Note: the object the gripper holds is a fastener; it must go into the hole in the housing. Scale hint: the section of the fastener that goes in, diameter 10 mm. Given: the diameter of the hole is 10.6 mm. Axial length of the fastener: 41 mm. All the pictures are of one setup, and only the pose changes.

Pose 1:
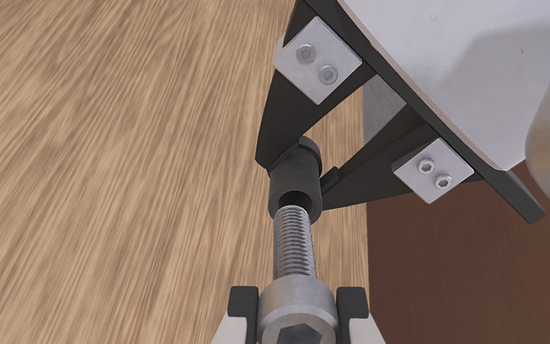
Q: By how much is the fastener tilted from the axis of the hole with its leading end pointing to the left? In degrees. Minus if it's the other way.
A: 2
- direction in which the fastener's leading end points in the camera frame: [0.00, -0.43, 0.90]

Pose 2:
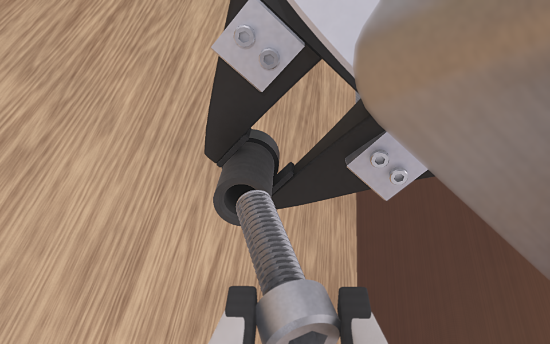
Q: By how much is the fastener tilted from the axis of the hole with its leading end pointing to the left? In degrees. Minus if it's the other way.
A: 20
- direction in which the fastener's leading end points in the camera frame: [-0.28, -0.58, 0.77]

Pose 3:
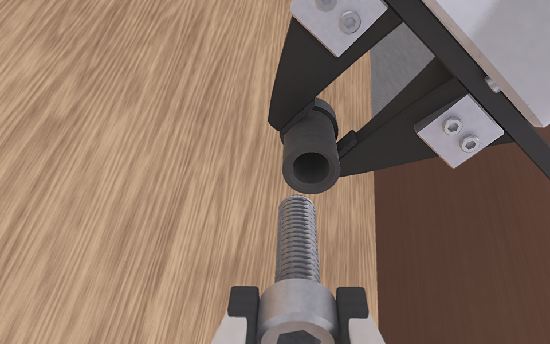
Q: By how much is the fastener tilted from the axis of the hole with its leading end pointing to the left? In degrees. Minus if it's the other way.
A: 0
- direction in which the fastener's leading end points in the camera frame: [0.04, -0.53, 0.85]

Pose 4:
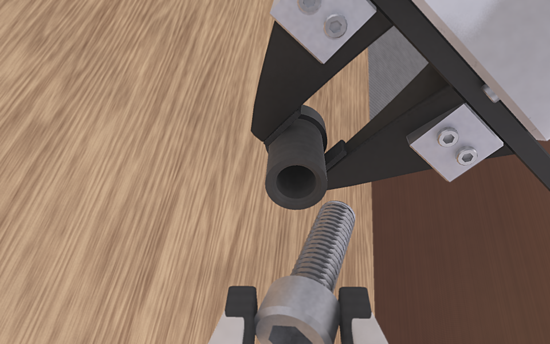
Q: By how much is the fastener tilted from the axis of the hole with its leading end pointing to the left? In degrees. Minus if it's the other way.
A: -17
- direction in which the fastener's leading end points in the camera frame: [0.34, -0.48, 0.81]
